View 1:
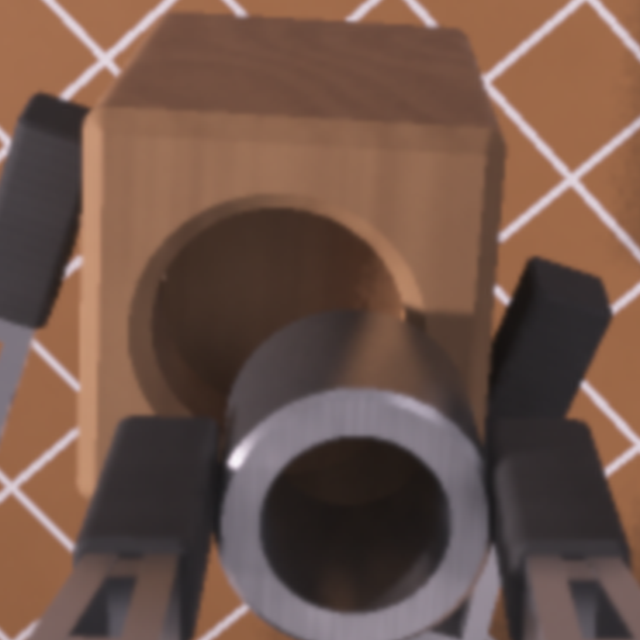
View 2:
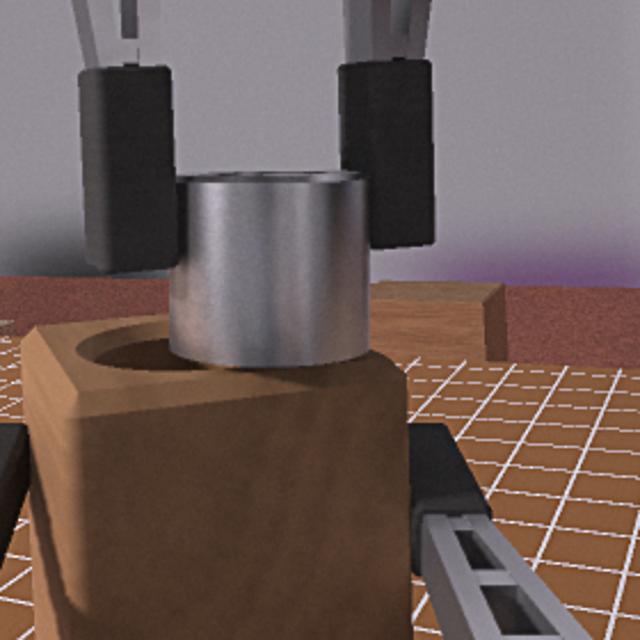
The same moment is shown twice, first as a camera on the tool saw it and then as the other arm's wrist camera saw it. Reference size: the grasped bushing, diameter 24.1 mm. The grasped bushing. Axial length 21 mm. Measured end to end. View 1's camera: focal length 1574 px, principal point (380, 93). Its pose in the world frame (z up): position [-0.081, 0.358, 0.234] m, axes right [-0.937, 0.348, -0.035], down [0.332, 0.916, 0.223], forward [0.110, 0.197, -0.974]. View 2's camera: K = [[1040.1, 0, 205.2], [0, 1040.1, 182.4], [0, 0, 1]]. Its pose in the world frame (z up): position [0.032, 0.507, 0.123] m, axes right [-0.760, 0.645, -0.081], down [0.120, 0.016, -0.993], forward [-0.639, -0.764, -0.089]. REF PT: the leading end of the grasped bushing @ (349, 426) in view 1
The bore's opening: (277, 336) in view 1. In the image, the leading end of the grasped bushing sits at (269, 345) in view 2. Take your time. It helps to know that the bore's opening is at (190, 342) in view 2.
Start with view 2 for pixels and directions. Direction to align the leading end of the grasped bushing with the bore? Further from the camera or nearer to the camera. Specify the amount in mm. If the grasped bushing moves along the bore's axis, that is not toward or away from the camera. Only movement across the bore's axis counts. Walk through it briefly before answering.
View 2: leading end at (269, 345), bore at (190, 342)
View 1: leading end at (349, 426), bore at (277, 336)
Let g be the gap along the axis, d the offset away from view 2's camera, and s the offset to the right in view 2
s ≈ 9.7 mm
In view 2 it looks -0.8 mm out along the axis: 0.98 g + 0.22 d - 0.01 s = -0.8
In view 1 it looks 7.7 mm out along the axis: 0.37 g - 0.91 d + 0.2 s = 7.7
Solving: g = 0.6 mm, d = -6.1 mm
Final answer: further, 6.1 mm

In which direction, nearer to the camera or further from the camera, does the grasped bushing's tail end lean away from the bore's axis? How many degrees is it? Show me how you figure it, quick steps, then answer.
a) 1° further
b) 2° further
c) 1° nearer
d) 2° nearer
If it were straight, the grasped bushing would be seen about 77° from end-on
It's seen about 79° from end-on
Its tail end leans 79 - 77 = 2° further from the camera, so its leading end points nearer to the camera
Final answer: b
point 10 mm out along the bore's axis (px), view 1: (271, 377)
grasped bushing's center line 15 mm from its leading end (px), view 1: (353, 495)
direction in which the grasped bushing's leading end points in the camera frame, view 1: [-0.04, -0.20, 0.98]
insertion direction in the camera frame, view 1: [-0.01, -0.22, 0.98]
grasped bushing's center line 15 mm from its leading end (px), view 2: (268, 221)
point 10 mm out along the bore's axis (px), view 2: (187, 263)
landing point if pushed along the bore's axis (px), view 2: (269, 350)
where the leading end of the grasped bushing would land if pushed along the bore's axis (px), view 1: (349, 423)

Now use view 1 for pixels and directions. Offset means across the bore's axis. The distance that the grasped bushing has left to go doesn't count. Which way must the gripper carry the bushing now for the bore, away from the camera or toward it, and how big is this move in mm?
Toward the camera, 8.5 mm.

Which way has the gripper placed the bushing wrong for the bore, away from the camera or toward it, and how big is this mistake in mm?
Away from the camera, 8.5 mm.
